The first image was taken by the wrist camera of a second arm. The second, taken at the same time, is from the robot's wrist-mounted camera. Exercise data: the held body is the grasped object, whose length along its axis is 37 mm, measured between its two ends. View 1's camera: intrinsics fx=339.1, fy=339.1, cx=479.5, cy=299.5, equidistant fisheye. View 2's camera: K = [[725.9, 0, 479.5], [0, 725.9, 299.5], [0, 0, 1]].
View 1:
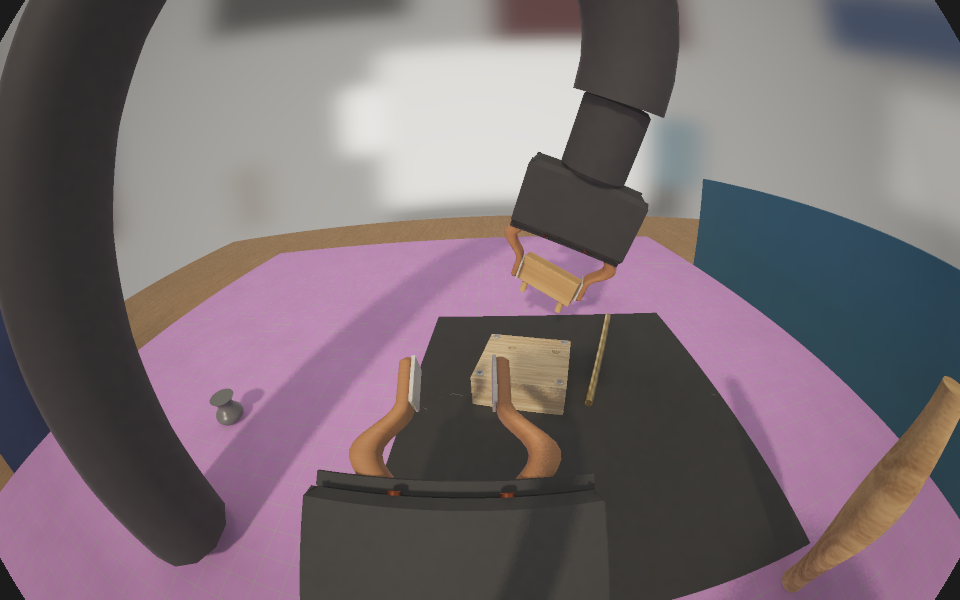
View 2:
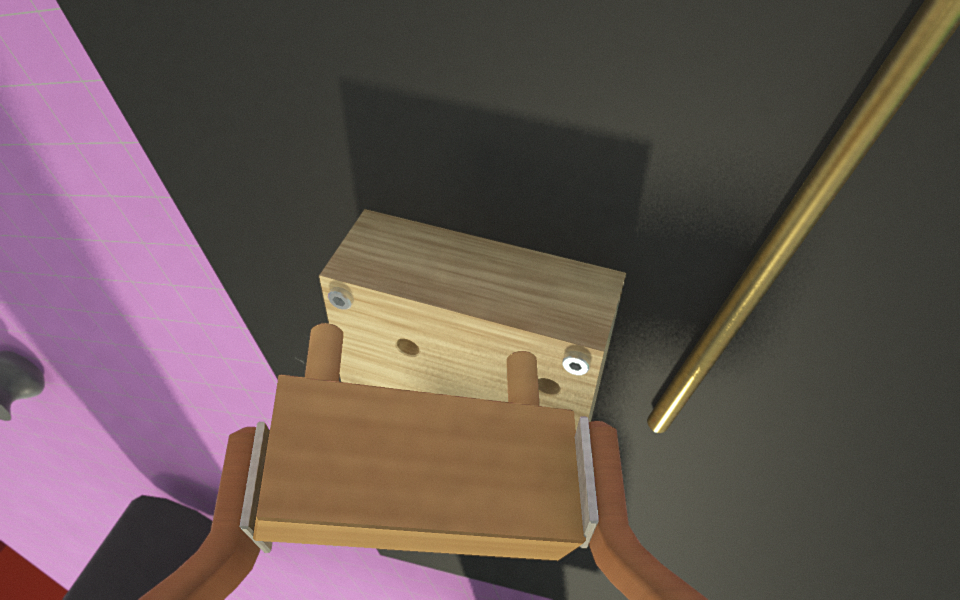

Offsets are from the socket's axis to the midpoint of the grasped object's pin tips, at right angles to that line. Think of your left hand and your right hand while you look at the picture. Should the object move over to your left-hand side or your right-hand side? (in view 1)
It should move over to the left-hand side.

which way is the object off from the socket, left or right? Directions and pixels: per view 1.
right

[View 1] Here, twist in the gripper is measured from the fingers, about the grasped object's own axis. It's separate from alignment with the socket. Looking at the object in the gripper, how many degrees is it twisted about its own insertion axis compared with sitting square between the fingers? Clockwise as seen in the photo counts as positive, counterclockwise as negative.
17°

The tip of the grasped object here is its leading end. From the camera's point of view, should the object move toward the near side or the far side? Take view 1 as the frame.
Toward the near side.

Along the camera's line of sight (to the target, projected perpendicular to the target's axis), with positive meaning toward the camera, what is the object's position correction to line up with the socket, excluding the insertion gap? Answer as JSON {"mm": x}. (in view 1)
{"mm": 40.3}

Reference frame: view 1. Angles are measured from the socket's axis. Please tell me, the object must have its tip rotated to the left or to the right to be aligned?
To the right.

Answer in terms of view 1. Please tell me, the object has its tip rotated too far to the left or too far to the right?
Too far to the left.

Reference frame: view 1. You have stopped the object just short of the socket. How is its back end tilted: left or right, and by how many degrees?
Right, 18°

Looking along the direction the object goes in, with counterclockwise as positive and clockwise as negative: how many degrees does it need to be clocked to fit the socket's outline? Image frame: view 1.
17°

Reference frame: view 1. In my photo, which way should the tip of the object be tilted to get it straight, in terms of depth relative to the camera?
Toward the camera
